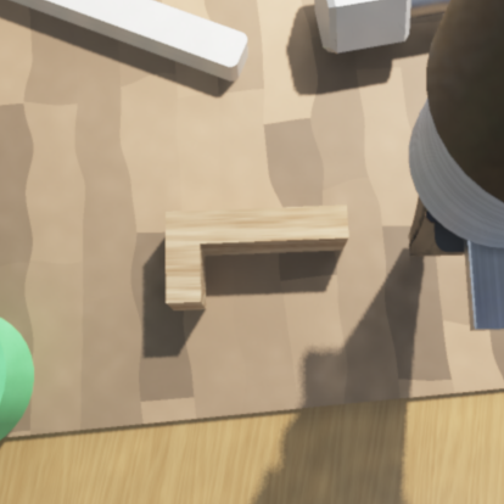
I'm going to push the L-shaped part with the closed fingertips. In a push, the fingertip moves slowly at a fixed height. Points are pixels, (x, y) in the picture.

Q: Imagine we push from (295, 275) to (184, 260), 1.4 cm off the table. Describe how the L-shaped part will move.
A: It slides, and turns clockwise by about 5° (seen from above).
